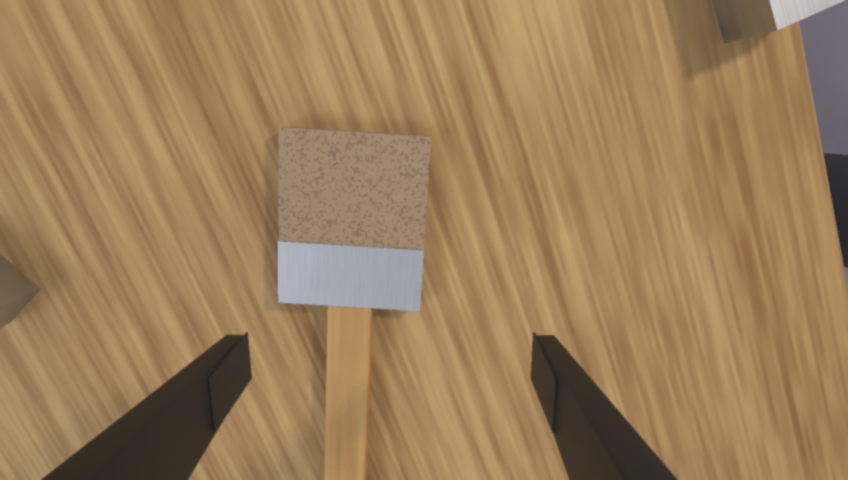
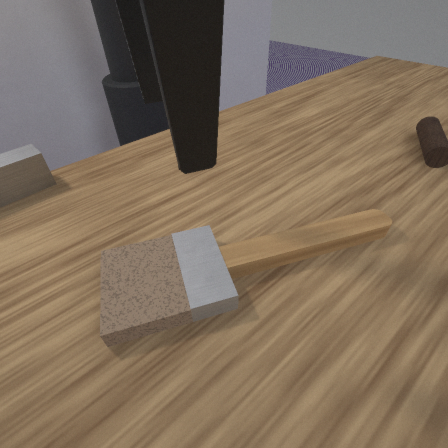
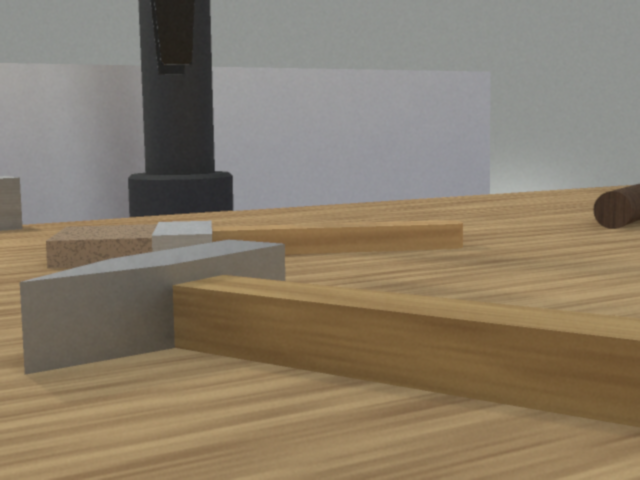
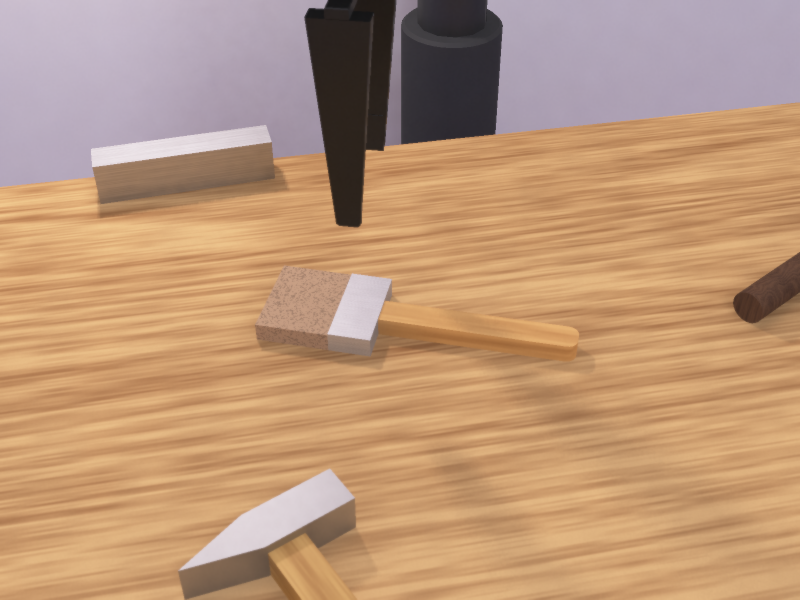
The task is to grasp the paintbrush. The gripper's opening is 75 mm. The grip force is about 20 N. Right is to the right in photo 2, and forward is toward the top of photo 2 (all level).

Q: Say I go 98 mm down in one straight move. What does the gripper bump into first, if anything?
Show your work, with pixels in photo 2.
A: Path of the gripper's tip: (172, 127) to (192, 261)
Height above the table: 87 mm to -11 mm
After 75 mm, a finger hits the paintbrush at (219, 279).
Answer: The paintbrush
